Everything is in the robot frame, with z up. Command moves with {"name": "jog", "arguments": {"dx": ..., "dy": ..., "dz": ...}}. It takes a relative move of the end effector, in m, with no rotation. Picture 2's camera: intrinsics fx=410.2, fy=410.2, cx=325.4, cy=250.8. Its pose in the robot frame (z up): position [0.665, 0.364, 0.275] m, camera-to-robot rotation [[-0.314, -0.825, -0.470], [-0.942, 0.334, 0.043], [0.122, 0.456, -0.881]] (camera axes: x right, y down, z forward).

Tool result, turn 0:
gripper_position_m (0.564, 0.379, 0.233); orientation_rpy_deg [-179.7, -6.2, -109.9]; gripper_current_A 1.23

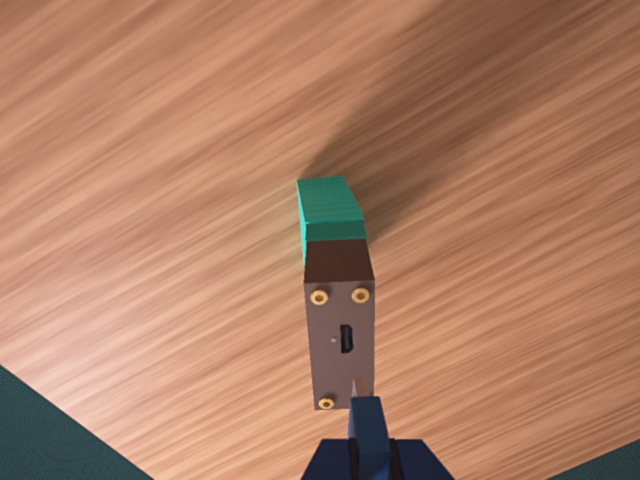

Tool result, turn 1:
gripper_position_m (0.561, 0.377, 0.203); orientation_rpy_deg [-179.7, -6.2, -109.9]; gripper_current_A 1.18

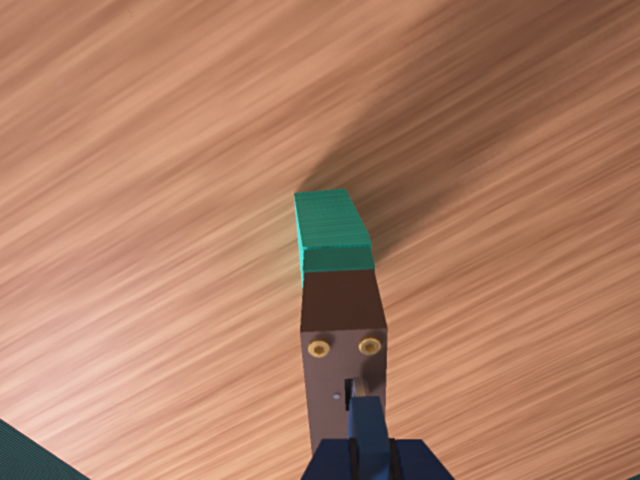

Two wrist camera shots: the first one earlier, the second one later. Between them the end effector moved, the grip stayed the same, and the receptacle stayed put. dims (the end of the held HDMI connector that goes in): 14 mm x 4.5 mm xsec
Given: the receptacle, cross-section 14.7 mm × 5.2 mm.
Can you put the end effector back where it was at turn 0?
{"name": "jog", "arguments": {"dx": 0.003, "dy": 0.002, "dz": 0.030}}
